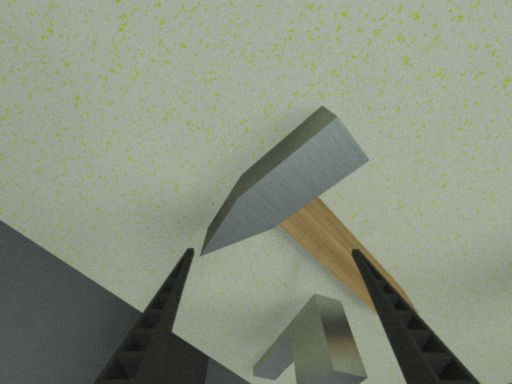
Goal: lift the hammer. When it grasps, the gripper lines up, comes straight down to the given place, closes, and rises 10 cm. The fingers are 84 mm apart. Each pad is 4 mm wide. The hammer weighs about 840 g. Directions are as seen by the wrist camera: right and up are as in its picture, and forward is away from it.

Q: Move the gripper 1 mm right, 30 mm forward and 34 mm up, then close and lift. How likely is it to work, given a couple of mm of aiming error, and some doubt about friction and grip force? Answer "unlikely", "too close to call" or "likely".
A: too close to call
